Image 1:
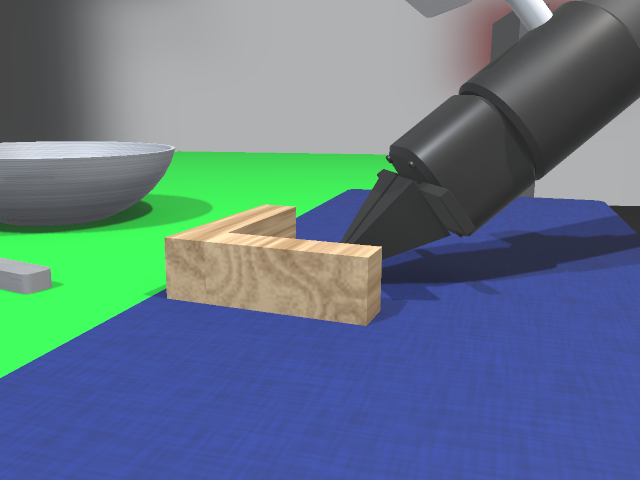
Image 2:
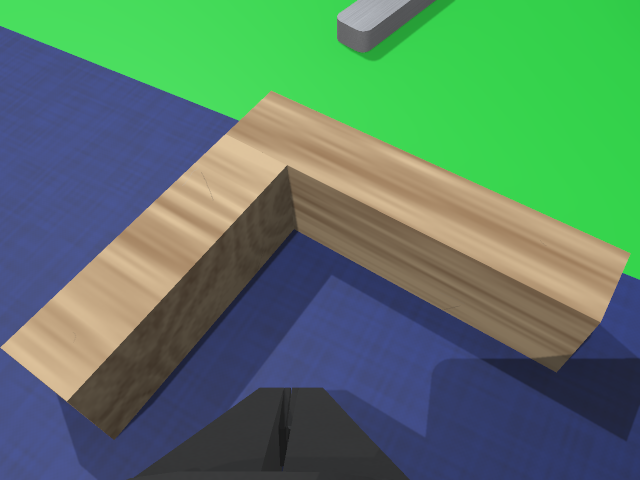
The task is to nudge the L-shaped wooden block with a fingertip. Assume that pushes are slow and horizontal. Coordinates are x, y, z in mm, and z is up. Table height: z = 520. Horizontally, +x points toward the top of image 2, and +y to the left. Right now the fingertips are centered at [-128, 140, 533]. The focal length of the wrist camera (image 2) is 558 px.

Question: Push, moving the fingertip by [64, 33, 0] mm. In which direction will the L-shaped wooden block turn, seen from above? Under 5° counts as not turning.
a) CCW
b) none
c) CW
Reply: c
